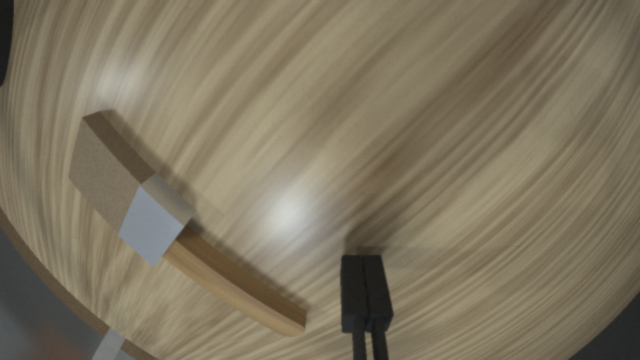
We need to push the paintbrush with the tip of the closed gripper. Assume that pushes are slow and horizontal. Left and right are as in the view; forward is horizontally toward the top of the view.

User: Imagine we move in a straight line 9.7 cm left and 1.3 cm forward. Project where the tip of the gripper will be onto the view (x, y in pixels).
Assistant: (158, 229)

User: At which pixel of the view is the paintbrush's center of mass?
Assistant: (164, 233)

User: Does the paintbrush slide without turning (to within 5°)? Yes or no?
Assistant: Yes

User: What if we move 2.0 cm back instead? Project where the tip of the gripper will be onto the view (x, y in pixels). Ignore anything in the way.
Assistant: (355, 293)
